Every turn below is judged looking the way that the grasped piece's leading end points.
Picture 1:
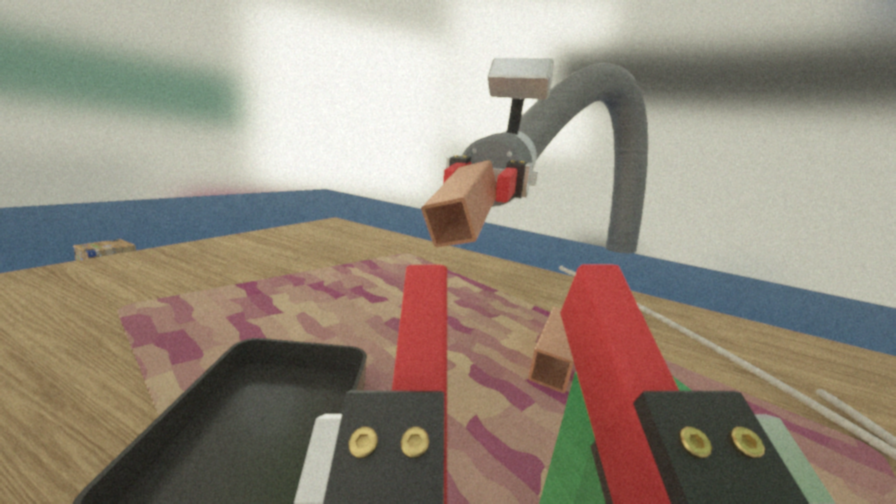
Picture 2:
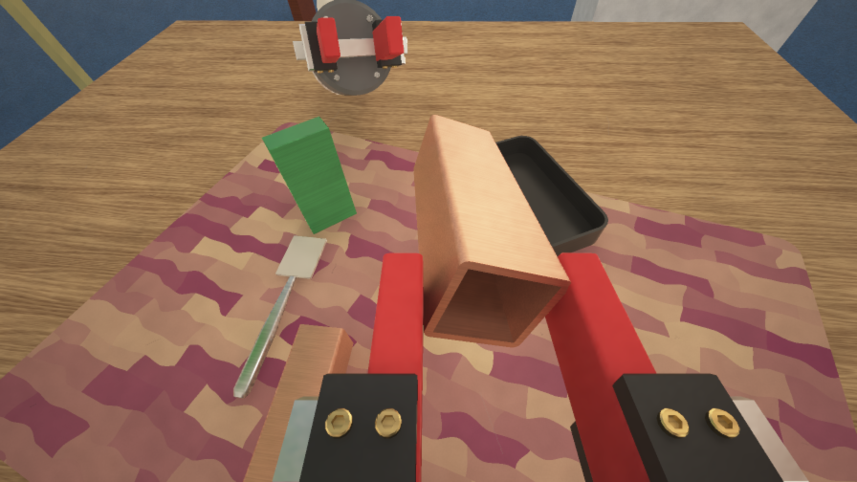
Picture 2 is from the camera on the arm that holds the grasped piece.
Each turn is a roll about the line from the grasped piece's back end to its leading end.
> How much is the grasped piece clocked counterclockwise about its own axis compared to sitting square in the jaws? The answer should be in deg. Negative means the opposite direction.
-18
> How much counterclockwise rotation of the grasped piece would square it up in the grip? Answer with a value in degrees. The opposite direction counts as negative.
18
